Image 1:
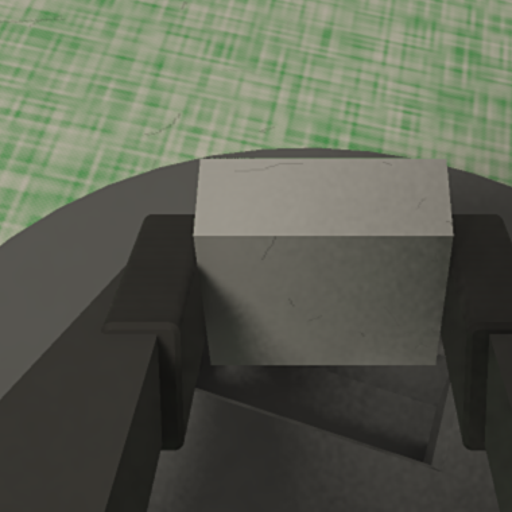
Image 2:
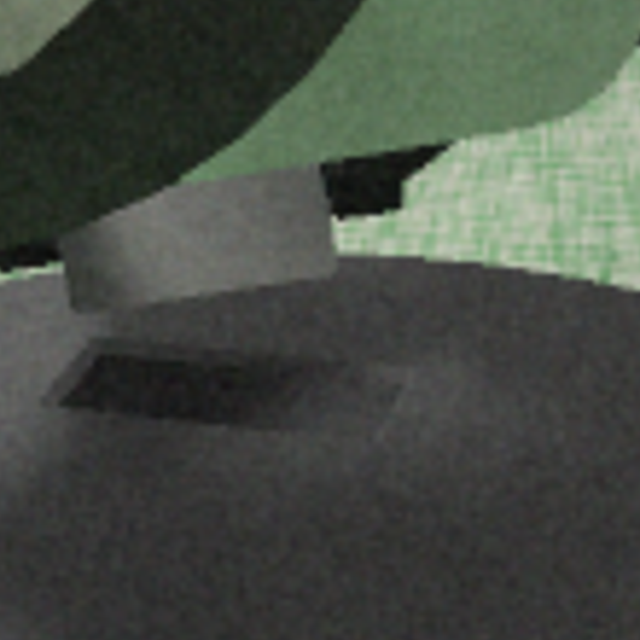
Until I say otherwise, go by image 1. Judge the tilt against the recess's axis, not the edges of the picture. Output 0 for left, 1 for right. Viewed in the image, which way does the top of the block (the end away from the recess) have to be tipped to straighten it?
1
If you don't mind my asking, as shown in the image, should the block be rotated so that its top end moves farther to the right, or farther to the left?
Its top end should move 8° farther to the right.
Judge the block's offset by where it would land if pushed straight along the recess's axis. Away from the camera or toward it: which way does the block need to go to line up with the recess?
away
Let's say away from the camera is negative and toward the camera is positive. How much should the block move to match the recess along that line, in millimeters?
-5.2 mm
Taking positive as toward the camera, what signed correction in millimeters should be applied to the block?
-5.2 mm
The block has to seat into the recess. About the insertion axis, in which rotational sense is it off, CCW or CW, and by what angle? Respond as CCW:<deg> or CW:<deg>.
CCW:16
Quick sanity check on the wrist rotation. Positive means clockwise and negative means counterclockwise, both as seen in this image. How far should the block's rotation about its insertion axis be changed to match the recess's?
16°
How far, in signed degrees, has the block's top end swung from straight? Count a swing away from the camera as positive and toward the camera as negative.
-7°
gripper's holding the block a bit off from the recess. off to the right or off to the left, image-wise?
to the left
